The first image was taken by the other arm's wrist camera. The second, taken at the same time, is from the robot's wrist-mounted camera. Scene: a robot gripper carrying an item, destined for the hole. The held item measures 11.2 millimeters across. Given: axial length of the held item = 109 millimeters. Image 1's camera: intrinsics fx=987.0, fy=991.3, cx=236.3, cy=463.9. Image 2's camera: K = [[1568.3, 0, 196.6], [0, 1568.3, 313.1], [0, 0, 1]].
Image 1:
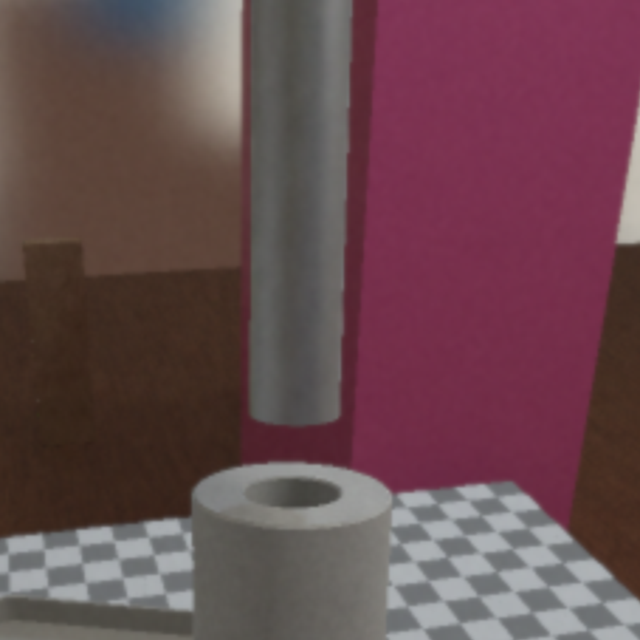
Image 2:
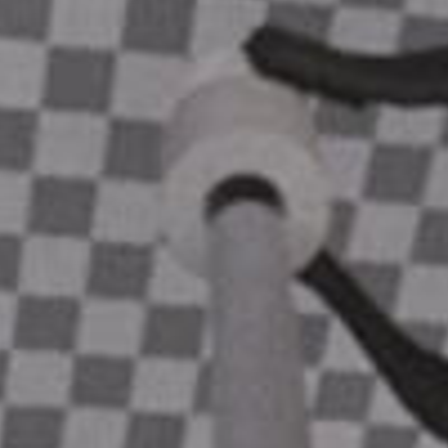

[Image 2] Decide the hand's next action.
It's lined up and straight, so slide it straight in.

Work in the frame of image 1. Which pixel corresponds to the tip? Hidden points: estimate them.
[294, 414]

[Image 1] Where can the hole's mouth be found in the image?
[291, 491]

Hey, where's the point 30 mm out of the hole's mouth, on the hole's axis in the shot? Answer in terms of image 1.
[295, 251]

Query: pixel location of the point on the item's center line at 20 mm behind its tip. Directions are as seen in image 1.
[297, 250]

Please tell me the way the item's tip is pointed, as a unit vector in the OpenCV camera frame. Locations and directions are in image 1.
[0.00, 0.96, 0.29]

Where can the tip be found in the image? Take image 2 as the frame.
[246, 238]

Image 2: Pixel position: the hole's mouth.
[244, 212]

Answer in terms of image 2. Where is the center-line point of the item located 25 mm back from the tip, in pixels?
[252, 317]

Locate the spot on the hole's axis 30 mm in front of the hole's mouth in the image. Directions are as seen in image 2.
[251, 301]

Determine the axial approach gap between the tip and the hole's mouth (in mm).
10

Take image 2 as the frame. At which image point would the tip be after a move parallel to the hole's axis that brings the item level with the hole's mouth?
[244, 211]

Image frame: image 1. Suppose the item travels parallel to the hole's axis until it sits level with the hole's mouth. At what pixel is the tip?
[293, 490]
